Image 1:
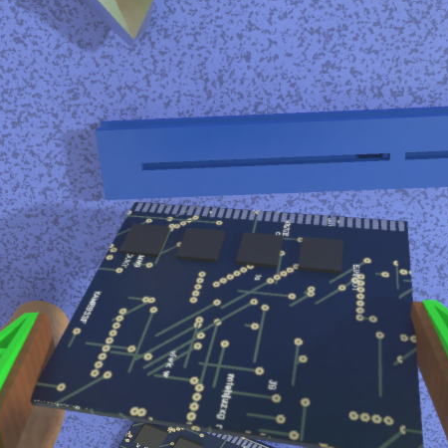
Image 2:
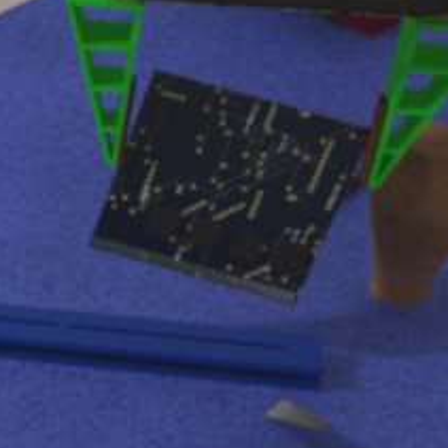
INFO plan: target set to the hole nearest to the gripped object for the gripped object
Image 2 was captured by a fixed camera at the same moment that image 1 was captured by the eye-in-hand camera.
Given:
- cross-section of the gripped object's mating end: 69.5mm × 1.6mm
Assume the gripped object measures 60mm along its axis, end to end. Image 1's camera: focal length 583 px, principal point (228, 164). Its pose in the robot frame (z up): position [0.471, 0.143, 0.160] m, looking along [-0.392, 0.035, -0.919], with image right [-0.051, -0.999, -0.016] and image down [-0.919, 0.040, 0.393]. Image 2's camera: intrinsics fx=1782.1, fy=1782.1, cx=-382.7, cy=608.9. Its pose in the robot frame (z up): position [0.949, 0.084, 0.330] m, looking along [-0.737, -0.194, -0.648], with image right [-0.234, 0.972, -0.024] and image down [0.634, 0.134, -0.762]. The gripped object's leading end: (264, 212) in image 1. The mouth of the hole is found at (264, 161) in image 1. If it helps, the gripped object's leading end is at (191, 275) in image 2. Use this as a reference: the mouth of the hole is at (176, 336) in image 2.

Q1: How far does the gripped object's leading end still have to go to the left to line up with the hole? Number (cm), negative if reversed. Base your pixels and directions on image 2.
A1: +0.05
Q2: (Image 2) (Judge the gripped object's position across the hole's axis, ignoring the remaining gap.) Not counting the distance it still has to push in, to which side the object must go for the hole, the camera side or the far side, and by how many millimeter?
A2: To the camera side, 5.4 mm.
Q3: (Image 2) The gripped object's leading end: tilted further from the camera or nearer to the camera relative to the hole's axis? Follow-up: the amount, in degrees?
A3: 12° nearer
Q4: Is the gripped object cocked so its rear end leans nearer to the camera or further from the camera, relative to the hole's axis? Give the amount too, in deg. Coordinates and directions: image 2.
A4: 12° further
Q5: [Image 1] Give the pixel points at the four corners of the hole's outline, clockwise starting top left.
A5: (143, 163), (387, 153), (387, 160), (144, 170)
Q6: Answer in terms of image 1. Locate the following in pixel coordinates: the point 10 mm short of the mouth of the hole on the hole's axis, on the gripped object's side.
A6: (266, 176)
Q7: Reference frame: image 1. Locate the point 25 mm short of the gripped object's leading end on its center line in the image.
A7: (247, 284)
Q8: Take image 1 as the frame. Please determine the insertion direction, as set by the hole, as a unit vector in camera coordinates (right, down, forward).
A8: [0.02, -0.39, 0.92]
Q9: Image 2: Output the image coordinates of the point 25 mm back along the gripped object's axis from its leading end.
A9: (220, 203)
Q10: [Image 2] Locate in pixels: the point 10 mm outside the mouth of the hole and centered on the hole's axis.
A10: (181, 310)
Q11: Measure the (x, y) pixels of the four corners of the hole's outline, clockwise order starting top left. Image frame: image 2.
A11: (72, 324), (283, 345), (283, 349), (71, 327)
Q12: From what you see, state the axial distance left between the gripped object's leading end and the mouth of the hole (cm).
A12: 2.06
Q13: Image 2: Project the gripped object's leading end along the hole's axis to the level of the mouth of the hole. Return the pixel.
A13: (179, 328)
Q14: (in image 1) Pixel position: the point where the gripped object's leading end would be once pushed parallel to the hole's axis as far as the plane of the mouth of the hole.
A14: (261, 179)
